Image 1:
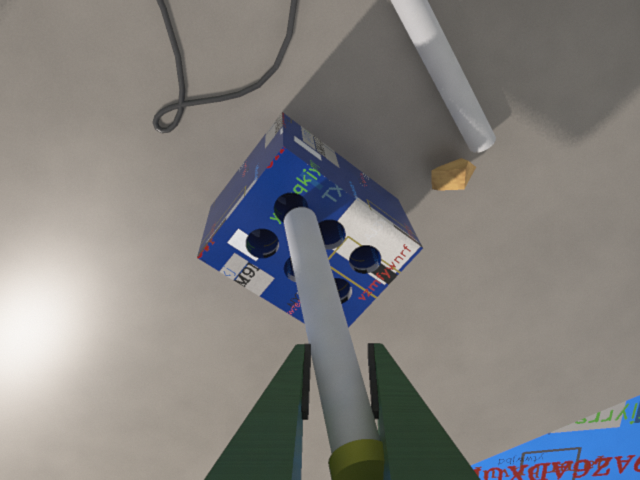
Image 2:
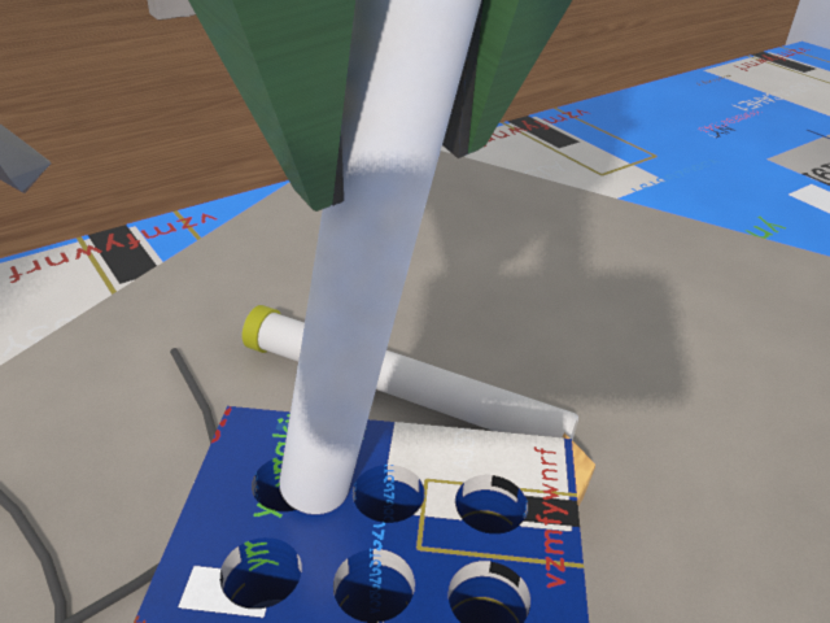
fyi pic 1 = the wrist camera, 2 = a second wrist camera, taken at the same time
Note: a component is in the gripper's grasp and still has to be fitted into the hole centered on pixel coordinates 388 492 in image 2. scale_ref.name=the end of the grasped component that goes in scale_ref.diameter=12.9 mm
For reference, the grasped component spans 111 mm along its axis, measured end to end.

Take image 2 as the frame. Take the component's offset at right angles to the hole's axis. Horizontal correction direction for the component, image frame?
right
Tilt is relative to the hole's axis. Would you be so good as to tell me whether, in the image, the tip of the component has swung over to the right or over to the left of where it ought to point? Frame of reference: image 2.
It has swung 10° over to the left.
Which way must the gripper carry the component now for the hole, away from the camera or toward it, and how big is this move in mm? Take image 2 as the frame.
Toward the camera, 1.4 mm.
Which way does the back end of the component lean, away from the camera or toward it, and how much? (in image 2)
Toward the camera, 6 degrees.
